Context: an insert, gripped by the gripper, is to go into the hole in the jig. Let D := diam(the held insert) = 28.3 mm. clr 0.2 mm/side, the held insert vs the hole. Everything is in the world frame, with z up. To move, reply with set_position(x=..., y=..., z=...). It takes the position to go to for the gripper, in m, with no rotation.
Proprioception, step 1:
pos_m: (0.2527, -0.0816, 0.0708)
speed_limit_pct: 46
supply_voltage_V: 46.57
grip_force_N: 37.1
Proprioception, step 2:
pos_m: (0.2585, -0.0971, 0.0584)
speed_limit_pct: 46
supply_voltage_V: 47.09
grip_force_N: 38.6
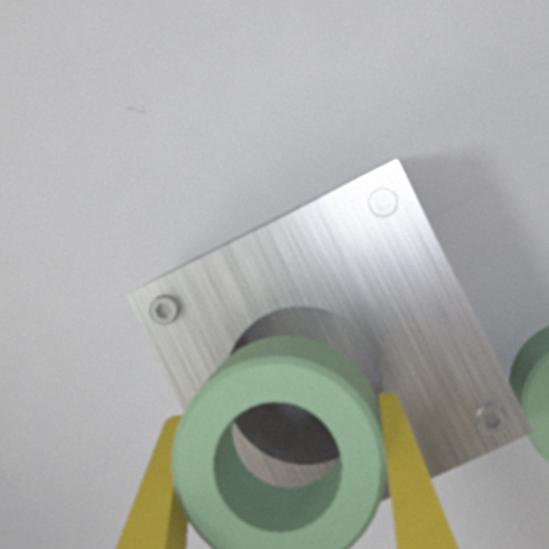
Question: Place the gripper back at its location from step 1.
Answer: set_position(x=0.2527, y=-0.0816, z=0.0708)
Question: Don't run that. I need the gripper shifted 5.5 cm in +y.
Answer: set_position(x=0.2585, y=-0.0421, z=0.0584)
